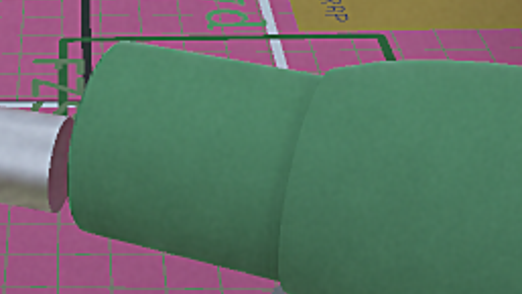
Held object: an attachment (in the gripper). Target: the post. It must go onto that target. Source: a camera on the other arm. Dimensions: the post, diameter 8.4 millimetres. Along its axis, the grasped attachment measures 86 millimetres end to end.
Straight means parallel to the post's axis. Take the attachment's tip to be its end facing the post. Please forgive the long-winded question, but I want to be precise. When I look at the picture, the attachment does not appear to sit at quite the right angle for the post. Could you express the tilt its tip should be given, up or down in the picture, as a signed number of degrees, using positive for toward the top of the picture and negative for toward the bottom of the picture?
-3.1°
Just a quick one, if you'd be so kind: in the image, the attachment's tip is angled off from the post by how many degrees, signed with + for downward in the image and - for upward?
-3.1°
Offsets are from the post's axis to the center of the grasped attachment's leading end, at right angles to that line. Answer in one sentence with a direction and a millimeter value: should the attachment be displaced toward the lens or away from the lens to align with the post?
It should be displaced 2 mm away from the lens.
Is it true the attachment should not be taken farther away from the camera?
No
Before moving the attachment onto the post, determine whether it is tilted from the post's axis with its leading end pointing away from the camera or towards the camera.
away
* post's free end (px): [62, 165]
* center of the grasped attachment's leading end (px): [104, 135]
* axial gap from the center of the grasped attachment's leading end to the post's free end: 4 mm
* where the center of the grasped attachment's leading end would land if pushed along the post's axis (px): [61, 129]
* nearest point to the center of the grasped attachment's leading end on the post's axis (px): [105, 172]
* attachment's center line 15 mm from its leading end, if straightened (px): [291, 165]
